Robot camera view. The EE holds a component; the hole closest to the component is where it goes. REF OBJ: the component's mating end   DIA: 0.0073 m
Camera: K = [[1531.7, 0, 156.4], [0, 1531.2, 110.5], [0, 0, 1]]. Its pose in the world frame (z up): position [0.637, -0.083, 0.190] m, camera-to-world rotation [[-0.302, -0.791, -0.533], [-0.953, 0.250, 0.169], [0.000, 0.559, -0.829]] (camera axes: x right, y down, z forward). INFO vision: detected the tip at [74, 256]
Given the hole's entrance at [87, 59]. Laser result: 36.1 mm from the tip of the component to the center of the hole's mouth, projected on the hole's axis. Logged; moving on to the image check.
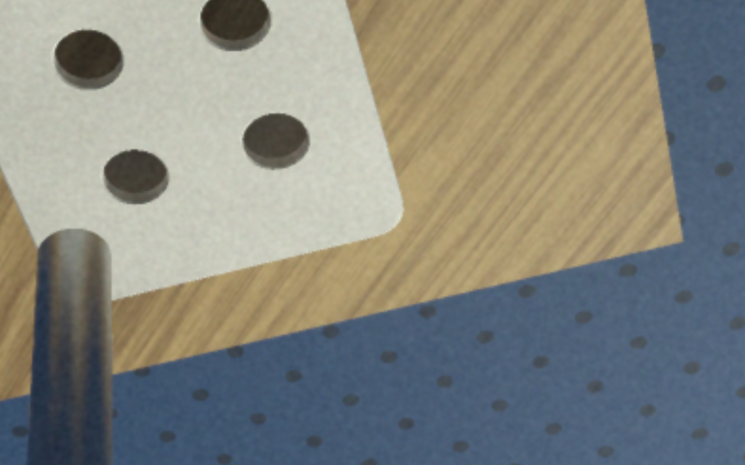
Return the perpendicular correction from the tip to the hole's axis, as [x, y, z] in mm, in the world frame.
[0.0, 0.0, 0.0]
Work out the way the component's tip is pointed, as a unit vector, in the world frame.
[0.06, 0.01, -1.00]
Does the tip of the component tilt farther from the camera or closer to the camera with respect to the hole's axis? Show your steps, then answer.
Tip at [74, 256]
20 mm back along its center line: [71, 411]
If it were straight, that would be at [63, 403]
The difference has a component of 7.8 px farther from the camera
At about 8.28 px/mm, that's 7.8 / 8.28 = 0.9 mm
Its back end leans asin(0.9 / 20) = 3° that way, so its tip points closer to the camera
Answer: closer
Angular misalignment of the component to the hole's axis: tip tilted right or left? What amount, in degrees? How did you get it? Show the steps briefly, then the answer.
Tip at [74, 256]
20 mm back along its center line: [71, 411]
If it were straight, that would be at [63, 403]
The difference has a component of 7.8 px right
At about 11.51 px/mm, that's 7.8 / 11.51 = 0.7 mm
Its back end leans asin(0.7 / 20) = 2° that way, so its tip points left
Answer: left, 2°
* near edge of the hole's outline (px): [89, 30]
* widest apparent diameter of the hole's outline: 69 px
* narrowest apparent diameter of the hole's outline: 58 px
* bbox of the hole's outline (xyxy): [53, 30, 121, 88]
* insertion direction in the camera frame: [0.00, -0.56, 0.83]
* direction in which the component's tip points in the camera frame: [-0.03, -0.60, 0.80]
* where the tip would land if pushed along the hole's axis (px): [87, 59]
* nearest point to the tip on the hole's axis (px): [73, 256]
